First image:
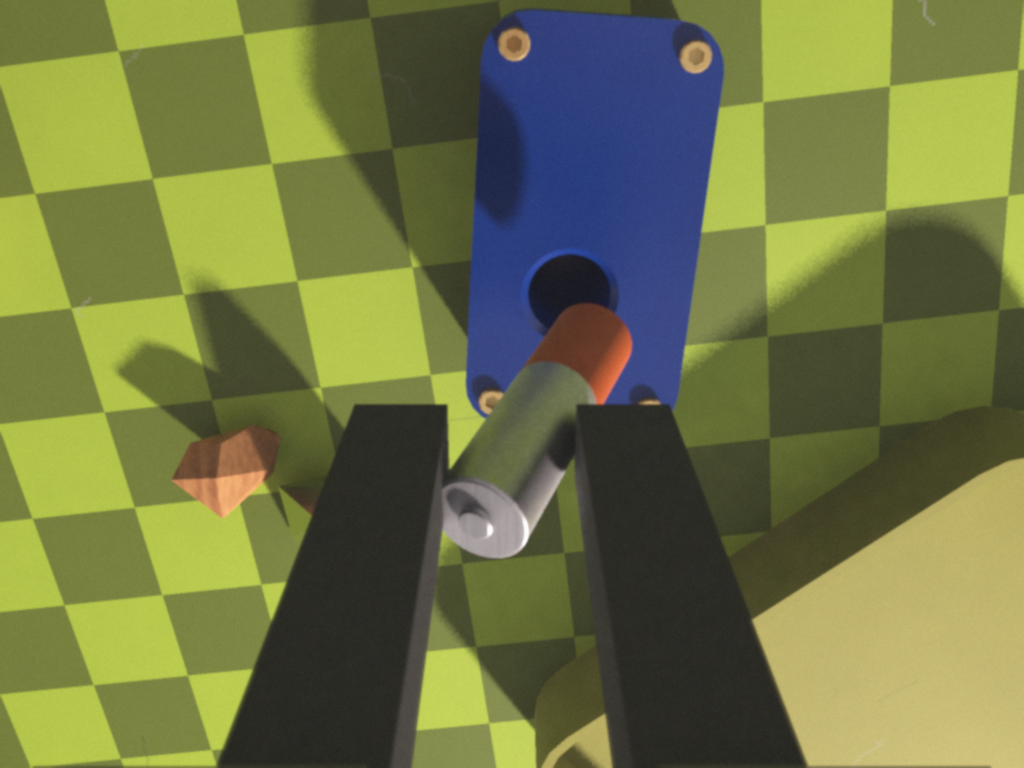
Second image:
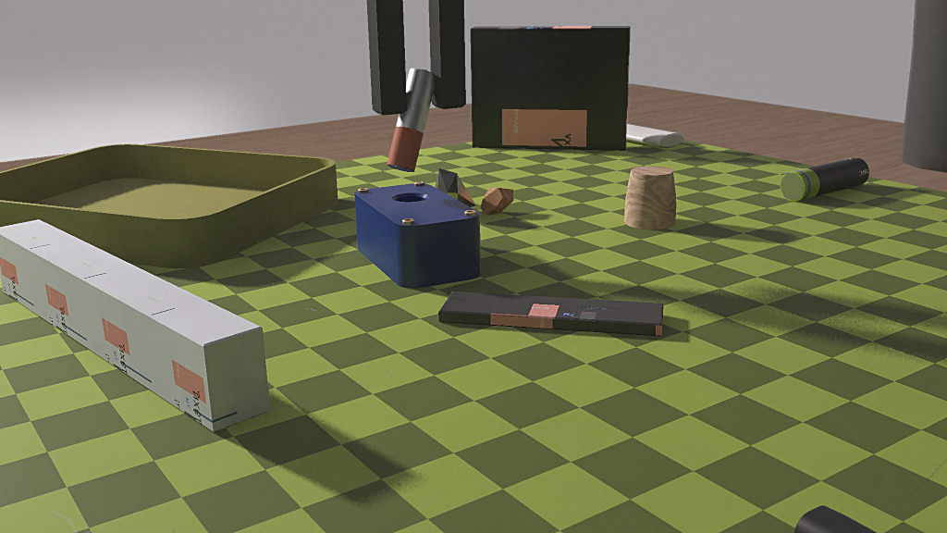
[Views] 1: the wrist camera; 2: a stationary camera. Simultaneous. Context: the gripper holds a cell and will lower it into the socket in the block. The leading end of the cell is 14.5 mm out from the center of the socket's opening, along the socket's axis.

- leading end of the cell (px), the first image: [593, 338]
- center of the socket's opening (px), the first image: [569, 296]
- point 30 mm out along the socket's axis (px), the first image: [580, 352]
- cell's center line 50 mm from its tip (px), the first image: [477, 520]
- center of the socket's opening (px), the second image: [410, 197]
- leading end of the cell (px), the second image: [400, 168]
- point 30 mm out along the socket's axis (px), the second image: [408, 138]
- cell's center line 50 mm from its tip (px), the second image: [423, 72]
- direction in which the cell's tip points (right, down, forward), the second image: [-0.23, 0.97, -0.05]
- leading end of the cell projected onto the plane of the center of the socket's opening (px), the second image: [401, 196]
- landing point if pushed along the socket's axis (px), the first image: [587, 312]
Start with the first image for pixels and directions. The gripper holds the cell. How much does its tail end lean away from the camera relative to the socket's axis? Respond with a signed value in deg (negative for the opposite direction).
7
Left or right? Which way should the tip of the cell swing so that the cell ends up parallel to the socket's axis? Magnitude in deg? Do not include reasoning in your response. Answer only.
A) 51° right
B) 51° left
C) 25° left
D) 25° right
C
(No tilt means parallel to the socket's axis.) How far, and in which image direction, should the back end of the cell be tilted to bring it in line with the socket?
25° to the right
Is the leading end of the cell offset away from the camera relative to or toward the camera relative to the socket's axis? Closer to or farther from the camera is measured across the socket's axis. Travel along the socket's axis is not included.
away
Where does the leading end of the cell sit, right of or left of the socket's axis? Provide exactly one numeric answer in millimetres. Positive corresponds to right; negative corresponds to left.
3
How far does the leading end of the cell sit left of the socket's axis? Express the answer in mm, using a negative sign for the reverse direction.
-3
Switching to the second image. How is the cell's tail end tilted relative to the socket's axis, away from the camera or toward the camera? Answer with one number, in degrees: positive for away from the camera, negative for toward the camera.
20
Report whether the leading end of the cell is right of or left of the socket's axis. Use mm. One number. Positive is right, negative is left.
-4
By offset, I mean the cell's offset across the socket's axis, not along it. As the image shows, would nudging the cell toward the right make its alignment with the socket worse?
No
